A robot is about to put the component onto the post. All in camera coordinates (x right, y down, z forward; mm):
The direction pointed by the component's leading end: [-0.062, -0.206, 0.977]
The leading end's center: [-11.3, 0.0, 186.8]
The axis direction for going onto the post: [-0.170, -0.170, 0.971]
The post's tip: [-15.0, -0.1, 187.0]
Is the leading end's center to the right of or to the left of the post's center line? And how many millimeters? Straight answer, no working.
right, 3.6 mm
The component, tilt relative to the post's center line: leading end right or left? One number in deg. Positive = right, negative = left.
6.3
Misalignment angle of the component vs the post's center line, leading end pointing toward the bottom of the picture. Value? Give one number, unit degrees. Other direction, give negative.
-2.0
